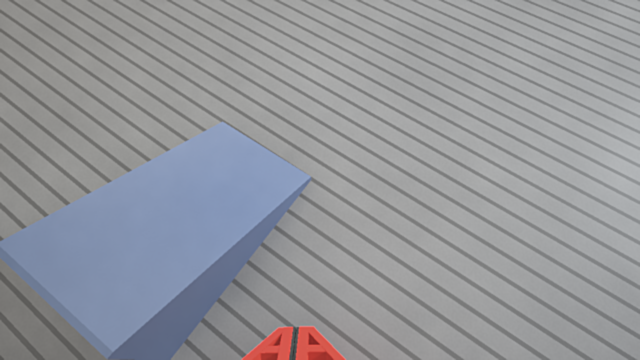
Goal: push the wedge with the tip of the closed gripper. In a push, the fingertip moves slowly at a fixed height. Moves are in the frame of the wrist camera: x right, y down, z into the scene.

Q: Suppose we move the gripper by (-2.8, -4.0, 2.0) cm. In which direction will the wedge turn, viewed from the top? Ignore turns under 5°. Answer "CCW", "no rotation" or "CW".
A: CCW

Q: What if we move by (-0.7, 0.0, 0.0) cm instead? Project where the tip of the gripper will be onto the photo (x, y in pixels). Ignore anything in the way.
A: (274, 340)
